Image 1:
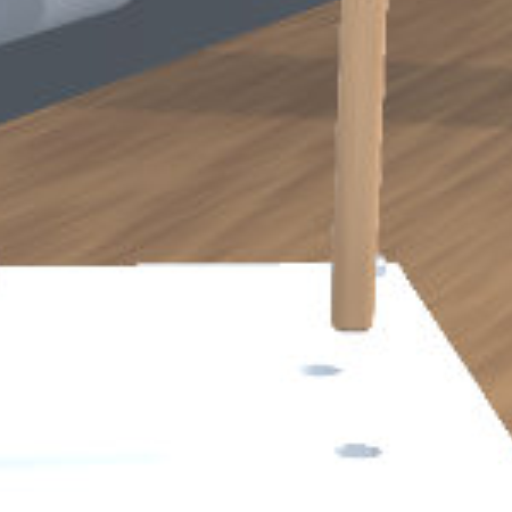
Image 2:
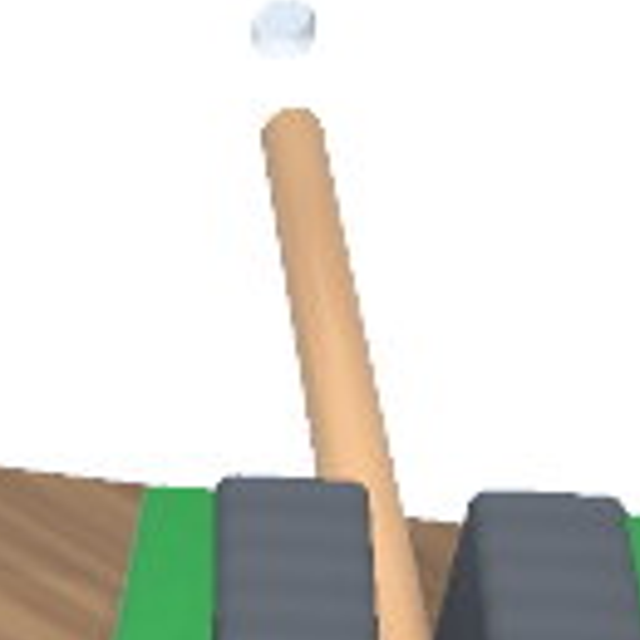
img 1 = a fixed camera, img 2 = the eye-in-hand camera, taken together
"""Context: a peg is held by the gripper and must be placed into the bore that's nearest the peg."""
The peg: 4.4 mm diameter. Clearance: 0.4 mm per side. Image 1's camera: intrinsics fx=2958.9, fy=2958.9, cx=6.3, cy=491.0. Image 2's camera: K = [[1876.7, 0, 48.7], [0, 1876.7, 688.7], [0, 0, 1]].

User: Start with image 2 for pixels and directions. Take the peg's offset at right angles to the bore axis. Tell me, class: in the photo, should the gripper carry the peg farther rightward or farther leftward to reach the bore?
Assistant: It should carry it farther rightward.
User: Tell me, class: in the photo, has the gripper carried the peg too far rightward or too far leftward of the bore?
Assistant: It has carried it too far leftward.
